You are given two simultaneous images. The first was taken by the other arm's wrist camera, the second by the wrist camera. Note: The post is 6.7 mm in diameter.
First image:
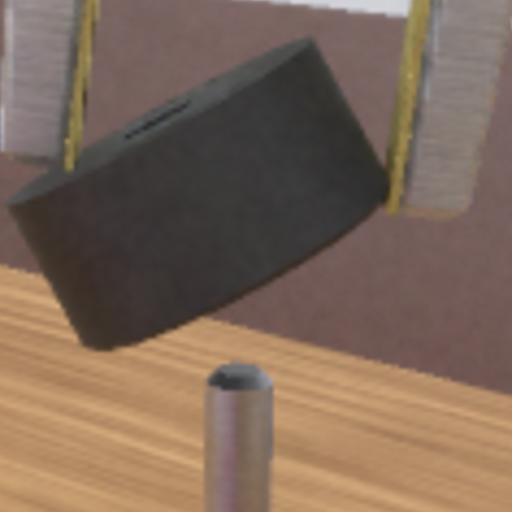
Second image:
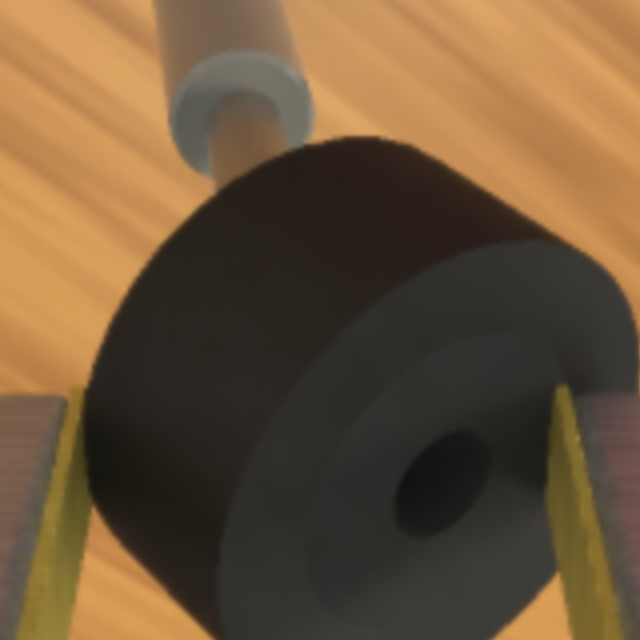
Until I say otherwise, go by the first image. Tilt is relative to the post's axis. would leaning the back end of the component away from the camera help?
no

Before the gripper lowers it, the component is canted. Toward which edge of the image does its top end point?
Left

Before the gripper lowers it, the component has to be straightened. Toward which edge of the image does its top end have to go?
Right

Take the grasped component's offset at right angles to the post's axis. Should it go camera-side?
Yes.
